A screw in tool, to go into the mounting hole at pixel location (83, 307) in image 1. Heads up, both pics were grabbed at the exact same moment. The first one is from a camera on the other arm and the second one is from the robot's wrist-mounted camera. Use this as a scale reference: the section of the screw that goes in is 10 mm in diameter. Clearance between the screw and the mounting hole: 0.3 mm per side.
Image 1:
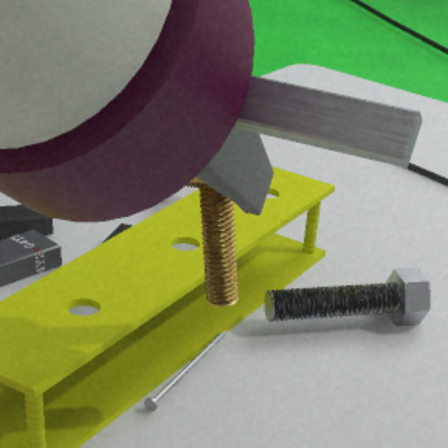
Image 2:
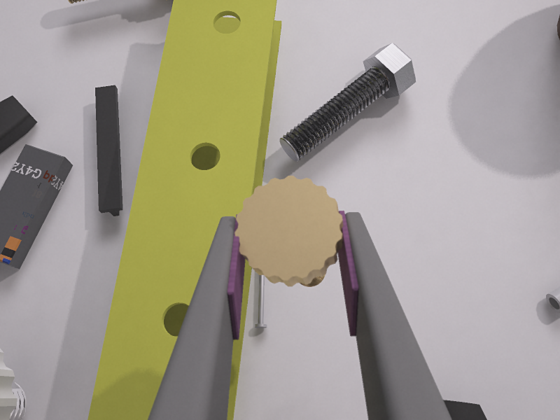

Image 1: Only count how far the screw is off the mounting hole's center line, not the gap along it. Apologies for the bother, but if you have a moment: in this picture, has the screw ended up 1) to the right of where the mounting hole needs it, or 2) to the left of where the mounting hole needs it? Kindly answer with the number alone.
1

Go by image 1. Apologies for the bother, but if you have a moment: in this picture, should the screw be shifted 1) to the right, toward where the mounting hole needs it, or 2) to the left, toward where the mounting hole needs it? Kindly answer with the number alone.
2

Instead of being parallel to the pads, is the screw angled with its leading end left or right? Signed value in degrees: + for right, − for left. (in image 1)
7

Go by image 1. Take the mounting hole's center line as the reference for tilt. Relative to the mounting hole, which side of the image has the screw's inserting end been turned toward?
Right

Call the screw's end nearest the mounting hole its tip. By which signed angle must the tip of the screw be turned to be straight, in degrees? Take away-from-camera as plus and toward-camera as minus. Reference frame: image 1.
+3°

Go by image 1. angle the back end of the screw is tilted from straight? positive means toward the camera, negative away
-3°

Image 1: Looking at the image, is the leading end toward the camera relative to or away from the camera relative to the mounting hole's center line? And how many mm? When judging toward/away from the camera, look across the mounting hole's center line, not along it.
8.7 mm toward

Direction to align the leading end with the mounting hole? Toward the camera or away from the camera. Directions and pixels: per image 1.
away
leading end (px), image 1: [222, 300]
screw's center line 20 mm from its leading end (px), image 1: [218, 238]
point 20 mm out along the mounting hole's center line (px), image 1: [82, 248]
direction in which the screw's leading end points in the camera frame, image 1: [0.05, 0.81, 0.58]
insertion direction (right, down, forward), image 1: [-0.07, 0.79, 0.61]
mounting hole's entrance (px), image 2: [178, 319]
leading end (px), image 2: [310, 271]
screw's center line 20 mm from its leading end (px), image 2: [302, 256]
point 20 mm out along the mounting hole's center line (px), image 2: [163, 309]
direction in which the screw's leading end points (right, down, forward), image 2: [0.15, 0.31, 0.94]
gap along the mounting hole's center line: 9.1 mm
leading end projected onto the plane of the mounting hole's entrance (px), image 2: [309, 277]
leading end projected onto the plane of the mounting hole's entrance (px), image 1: [220, 326]

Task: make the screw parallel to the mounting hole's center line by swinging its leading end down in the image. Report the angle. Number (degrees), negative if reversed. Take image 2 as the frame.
1
